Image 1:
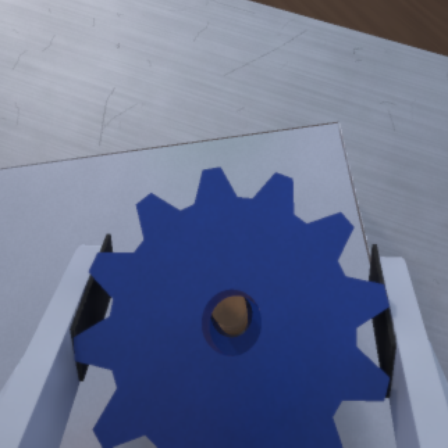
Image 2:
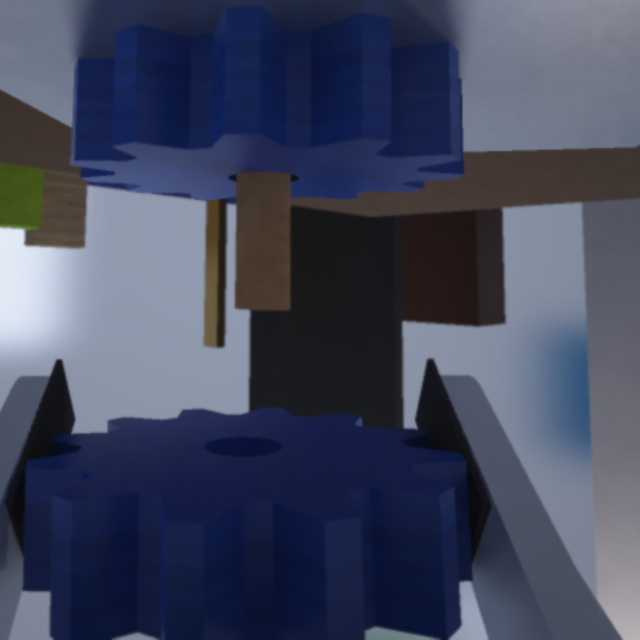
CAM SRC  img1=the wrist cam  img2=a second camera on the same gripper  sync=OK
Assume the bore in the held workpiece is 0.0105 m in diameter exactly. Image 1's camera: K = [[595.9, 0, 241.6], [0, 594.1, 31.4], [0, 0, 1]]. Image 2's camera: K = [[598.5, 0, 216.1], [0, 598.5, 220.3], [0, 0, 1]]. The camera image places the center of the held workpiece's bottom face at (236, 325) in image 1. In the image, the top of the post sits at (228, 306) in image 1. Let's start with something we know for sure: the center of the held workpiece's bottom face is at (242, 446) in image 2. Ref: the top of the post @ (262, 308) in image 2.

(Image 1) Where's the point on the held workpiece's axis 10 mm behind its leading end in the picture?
(232, 322)

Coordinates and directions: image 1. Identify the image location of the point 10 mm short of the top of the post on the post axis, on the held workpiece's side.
(226, 301)

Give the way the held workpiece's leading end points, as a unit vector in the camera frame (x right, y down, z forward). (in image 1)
[0.05, 0.48, 0.88]

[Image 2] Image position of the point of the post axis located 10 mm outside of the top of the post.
(261, 380)

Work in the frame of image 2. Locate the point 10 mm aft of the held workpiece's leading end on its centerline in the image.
(244, 525)

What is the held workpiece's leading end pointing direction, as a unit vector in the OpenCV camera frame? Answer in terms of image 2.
[-0.01, -0.99, 0.12]

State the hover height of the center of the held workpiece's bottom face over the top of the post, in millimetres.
17.8 mm

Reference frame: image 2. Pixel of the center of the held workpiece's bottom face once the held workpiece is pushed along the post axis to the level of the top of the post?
(244, 310)

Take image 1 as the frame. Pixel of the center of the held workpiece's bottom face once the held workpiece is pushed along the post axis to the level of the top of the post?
(238, 331)

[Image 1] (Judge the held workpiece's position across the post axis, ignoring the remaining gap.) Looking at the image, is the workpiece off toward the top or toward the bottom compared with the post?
It's off toward the bottom of the image.

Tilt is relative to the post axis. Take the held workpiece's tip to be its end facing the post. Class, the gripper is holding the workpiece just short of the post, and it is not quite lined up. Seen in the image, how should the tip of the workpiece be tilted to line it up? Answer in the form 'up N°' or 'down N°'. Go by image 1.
down 2°

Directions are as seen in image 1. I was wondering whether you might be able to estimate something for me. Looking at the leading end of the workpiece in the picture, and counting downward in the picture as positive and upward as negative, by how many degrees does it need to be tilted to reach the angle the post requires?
+2°

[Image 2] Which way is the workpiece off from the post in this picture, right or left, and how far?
Left, 2.4 mm

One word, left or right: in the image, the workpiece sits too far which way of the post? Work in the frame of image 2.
left
